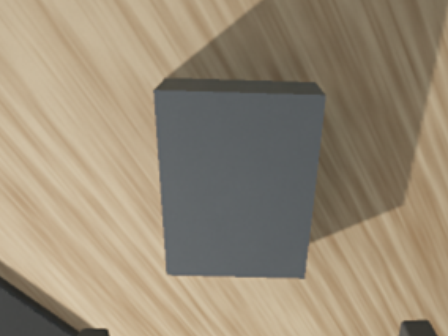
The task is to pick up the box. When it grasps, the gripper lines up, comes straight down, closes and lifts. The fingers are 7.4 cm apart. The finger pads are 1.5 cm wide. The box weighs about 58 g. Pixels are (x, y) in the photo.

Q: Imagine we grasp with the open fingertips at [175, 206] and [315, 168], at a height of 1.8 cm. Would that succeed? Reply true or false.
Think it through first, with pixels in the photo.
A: Way in: a finger hits the box at [163, 203].
Answer: false
